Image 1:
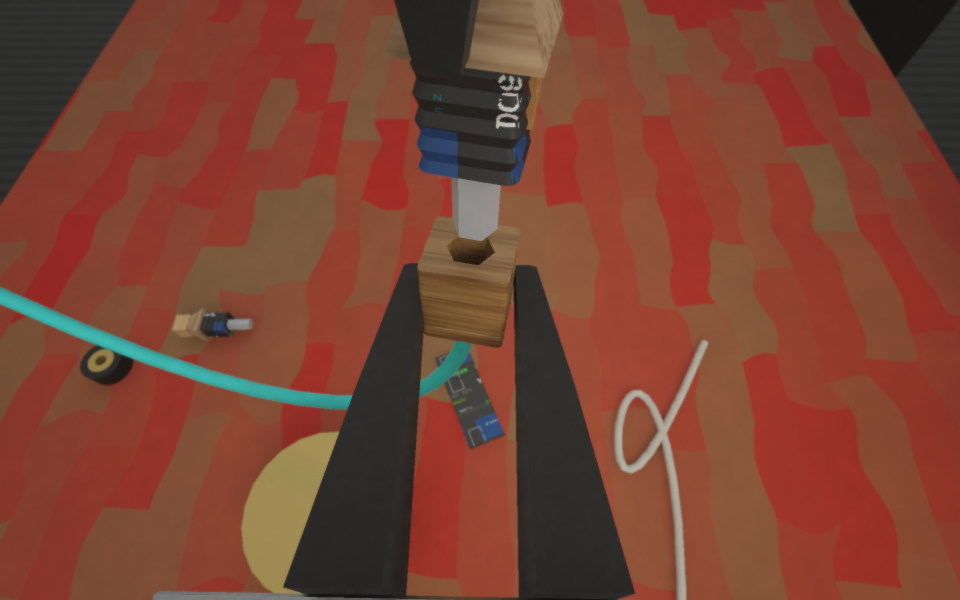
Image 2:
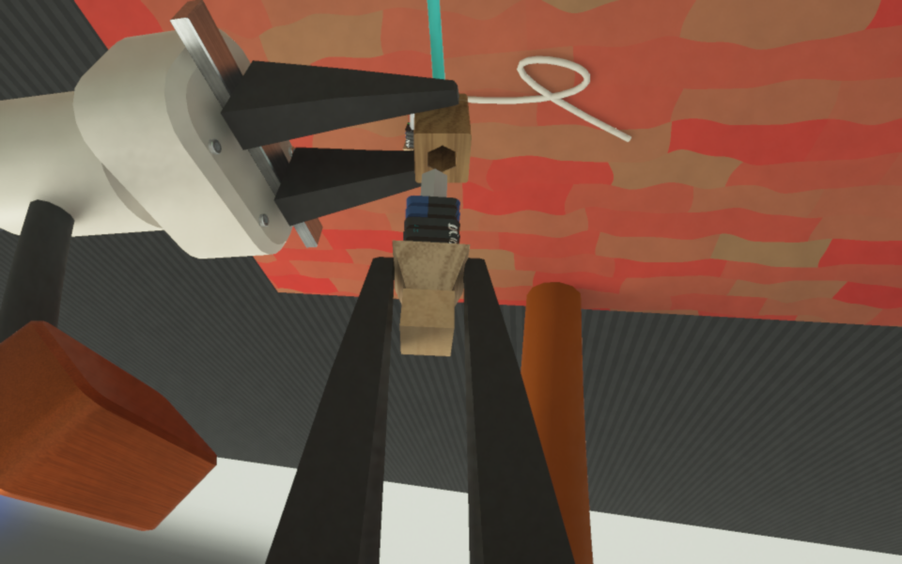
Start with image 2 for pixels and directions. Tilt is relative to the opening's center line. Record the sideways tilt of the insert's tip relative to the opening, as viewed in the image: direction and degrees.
Right, 3°

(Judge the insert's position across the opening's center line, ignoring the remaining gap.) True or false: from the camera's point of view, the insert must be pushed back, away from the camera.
False

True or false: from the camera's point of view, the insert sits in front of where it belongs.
False

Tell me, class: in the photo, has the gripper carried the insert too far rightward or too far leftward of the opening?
It has carried it too far leftward.

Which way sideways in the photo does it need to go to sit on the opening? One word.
right
